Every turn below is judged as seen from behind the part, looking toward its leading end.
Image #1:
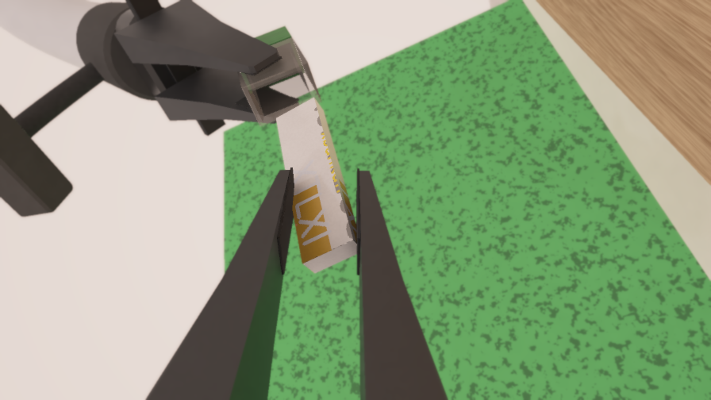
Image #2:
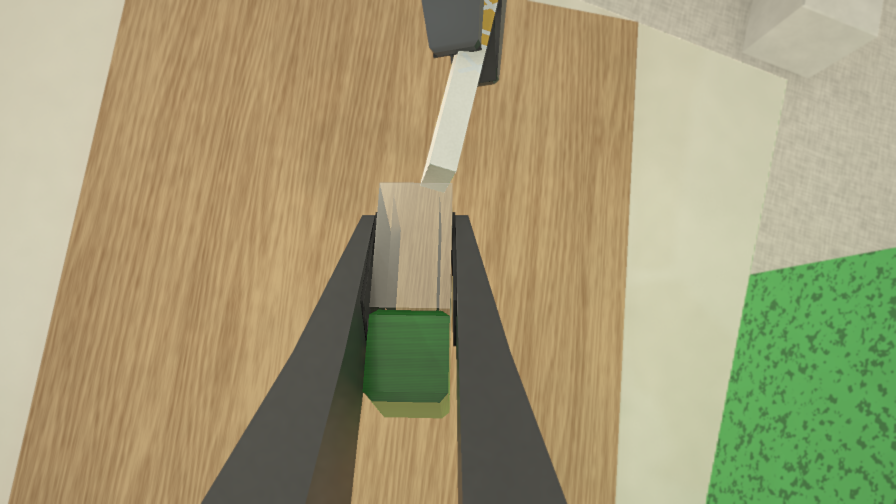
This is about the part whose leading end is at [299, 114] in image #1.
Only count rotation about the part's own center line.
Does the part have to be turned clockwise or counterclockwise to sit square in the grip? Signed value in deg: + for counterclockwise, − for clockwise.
-26
